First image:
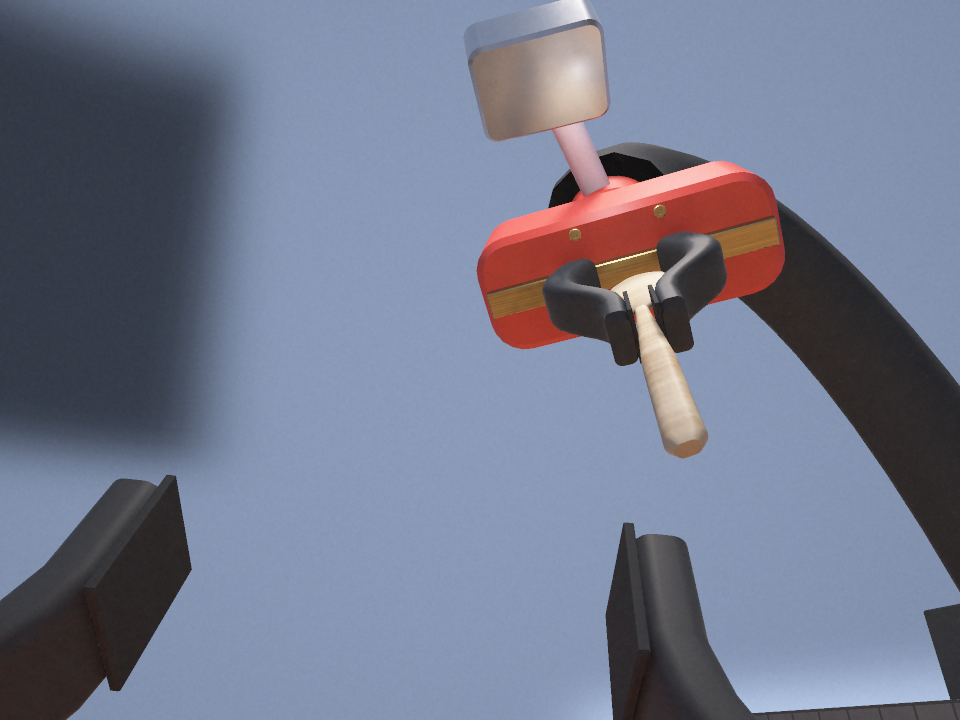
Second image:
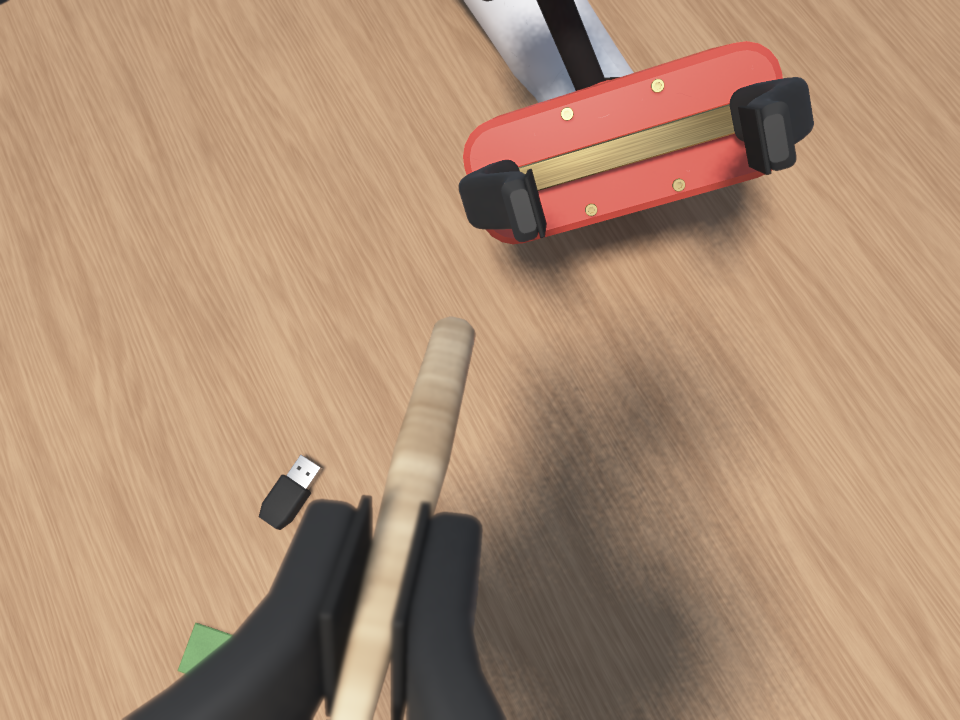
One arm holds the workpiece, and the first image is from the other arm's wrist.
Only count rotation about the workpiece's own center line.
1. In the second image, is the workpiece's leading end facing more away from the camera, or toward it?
away

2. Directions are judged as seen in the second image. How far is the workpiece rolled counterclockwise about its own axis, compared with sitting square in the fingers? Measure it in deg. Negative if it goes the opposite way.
-9.2

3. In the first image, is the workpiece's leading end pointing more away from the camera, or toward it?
toward
